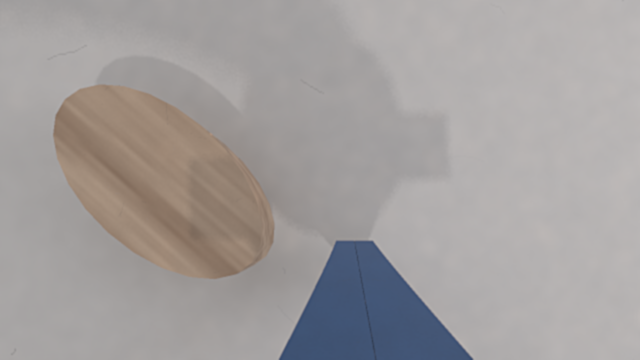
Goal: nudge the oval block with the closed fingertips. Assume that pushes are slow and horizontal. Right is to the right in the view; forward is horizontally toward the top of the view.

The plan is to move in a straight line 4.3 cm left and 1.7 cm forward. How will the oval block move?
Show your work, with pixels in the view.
The push goes from [354, 255] to [249, 214].
In the view, it goes mostly left.
The center of mass is at [173, 183].
The push's line passes through the center of mass.
Pushing left, through the center of mass, slides it with almost no turn.
Answer: It slides along with almost no turn.
